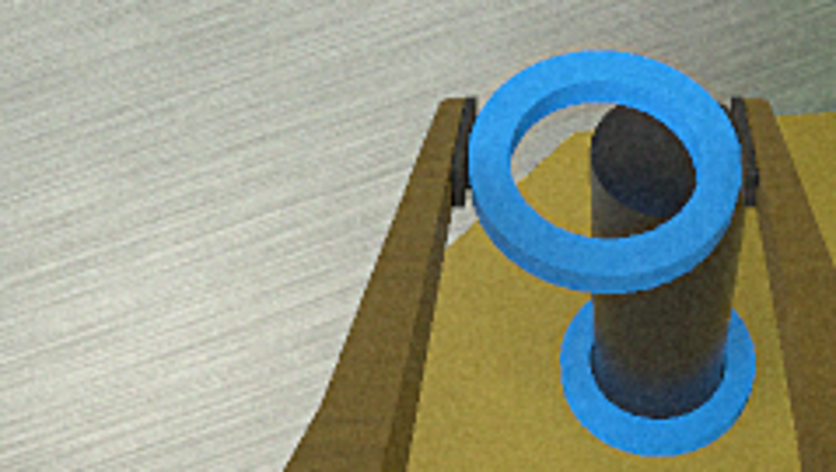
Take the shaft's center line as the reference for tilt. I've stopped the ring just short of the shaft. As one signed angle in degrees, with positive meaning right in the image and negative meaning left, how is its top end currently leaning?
3.6°

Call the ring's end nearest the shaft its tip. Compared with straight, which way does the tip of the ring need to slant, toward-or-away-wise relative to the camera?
Toward the camera

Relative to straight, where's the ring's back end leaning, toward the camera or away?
It's leaning toward the camera.

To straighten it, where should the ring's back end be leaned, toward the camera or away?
It should be leaned away from the camera.

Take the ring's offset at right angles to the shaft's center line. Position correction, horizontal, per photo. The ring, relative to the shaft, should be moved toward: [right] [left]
Right

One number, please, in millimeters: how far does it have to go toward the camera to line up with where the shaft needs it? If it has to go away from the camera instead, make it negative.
-11 mm
